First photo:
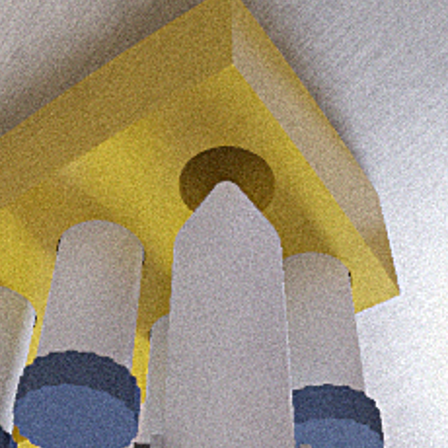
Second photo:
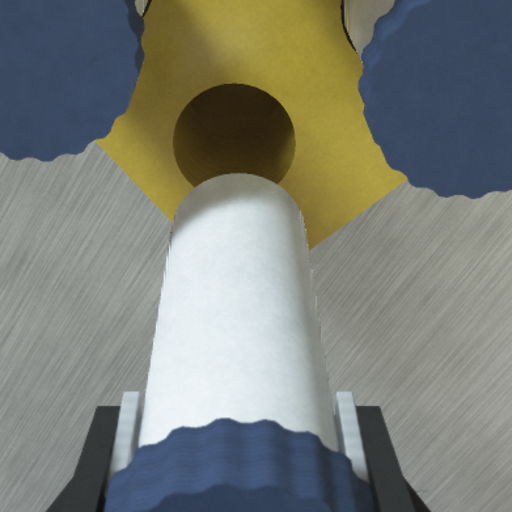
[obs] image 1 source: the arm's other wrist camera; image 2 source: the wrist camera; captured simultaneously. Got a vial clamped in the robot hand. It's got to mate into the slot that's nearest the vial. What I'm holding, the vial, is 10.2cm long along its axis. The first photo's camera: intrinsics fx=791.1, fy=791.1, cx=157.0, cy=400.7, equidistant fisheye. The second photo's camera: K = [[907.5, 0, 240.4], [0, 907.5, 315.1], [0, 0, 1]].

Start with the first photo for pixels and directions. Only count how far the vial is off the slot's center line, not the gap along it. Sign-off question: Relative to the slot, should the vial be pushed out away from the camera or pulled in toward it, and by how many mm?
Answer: Out away from the camera, 6 mm
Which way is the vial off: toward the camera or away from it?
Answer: Toward the camera, 6 mm.
